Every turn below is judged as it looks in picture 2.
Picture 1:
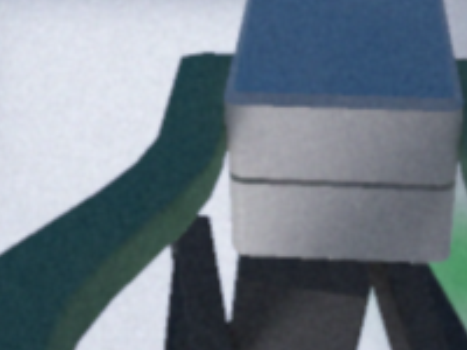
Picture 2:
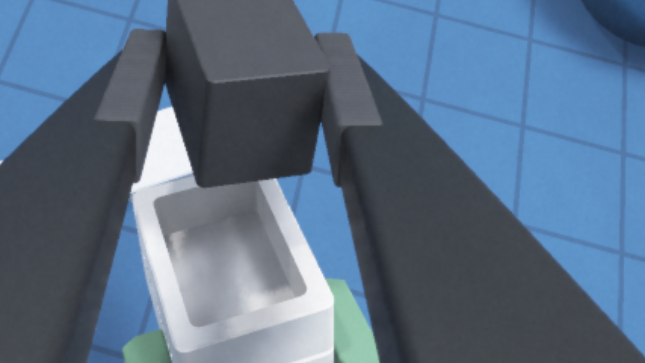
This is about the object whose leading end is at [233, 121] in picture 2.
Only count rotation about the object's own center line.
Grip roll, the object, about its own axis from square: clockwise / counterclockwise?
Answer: counterclockwise
